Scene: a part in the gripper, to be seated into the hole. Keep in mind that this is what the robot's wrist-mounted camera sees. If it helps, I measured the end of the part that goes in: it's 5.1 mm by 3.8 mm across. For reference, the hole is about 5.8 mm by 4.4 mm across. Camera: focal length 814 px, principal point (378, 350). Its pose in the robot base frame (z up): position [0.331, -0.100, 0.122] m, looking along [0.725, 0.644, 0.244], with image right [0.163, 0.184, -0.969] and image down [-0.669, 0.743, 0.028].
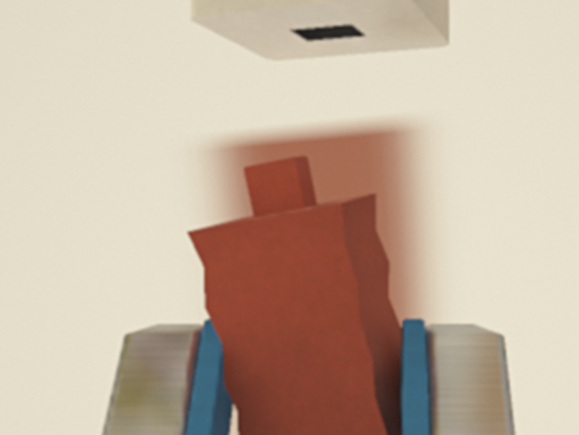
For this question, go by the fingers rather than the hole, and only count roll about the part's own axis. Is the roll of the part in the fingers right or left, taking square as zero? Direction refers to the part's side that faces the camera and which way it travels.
left
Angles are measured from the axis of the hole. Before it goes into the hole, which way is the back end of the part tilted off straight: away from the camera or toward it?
The back end is tilted 4° away from the camera.
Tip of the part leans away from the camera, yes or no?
No
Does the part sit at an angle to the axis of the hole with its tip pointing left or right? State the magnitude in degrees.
left, 10°
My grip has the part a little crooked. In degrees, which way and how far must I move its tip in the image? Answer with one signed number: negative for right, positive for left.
-10°
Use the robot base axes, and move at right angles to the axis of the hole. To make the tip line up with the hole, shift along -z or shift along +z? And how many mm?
-z, 5.7 mm
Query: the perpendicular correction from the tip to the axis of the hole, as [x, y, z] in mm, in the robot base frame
[-1.0, -0.3, -5.7]
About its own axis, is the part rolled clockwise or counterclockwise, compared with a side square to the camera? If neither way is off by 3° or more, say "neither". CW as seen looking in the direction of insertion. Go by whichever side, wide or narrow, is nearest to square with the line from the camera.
counterclockwise
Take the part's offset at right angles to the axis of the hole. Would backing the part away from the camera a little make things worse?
Yes
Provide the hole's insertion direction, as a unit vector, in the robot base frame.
[0.57, -0.82, -0.05]
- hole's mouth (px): (328, 33)
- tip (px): (275, 161)
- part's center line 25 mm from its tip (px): (328, 413)
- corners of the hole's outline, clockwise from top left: (289, 29), (351, 23), (366, 36), (307, 41)
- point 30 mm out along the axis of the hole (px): (335, 366)
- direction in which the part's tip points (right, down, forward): [-0.19, -0.96, -0.21]
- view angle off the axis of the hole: 76°
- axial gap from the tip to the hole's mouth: 10.8 mm
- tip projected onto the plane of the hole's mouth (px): (272, 40)
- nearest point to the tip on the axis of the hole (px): (331, 157)
